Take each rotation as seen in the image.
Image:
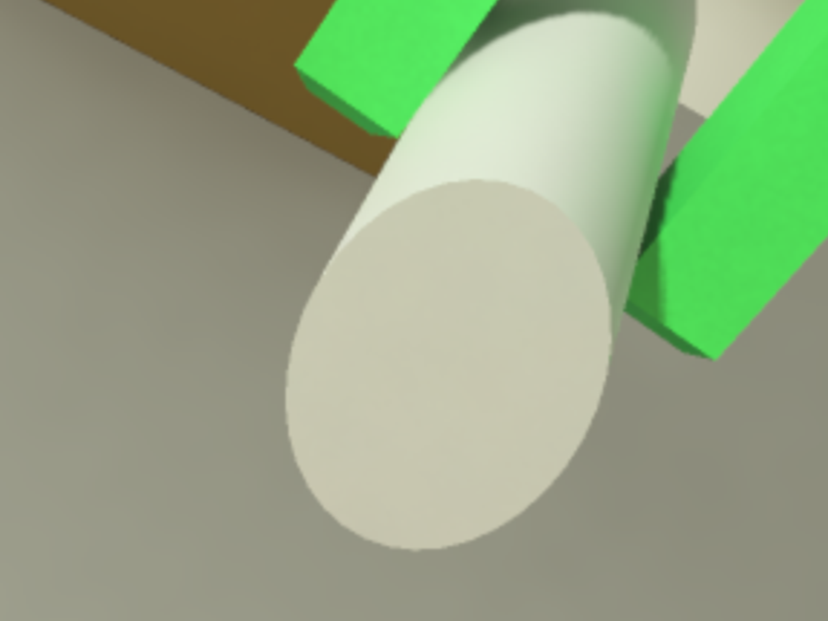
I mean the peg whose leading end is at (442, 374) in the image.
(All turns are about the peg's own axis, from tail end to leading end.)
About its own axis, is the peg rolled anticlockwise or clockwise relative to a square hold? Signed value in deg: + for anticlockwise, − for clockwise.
12
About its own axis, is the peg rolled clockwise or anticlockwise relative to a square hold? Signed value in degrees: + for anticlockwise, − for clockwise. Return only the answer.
12
